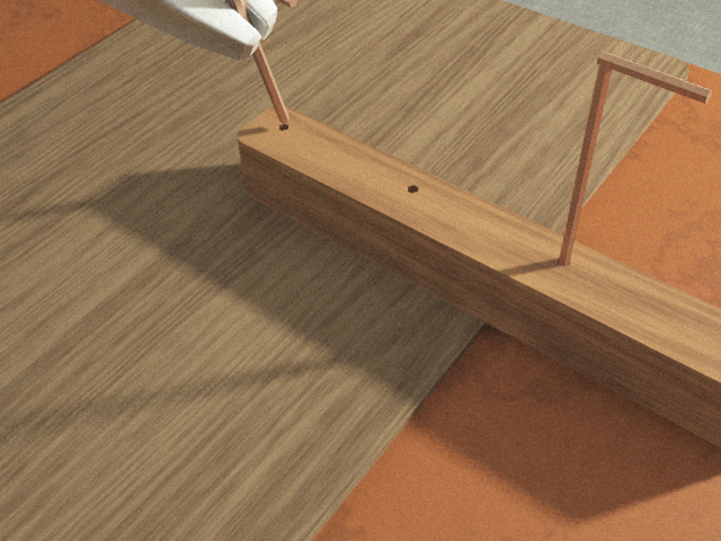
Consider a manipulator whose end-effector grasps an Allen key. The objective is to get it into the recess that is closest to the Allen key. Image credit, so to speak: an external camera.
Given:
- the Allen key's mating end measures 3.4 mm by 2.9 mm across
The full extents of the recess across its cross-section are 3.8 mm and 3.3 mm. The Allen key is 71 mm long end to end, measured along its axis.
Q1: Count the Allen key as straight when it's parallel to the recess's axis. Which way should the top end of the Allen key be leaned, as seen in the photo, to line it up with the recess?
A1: Right

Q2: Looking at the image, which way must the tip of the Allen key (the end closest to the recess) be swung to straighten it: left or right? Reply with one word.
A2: left

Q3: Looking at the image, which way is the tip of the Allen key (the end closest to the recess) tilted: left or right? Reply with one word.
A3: right

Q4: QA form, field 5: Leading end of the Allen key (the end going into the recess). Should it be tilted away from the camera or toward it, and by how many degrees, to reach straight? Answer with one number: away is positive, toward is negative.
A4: -17°

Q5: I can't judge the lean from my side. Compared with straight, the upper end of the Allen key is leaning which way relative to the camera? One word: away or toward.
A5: toward

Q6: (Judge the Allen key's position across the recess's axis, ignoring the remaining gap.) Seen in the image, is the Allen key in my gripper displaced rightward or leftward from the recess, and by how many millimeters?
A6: Rightward, 0.7 mm

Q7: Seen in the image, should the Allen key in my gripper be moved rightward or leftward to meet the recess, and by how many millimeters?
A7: Leftward, 0.7 mm

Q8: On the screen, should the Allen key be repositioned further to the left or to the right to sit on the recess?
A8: It should be repositioned further to the left.
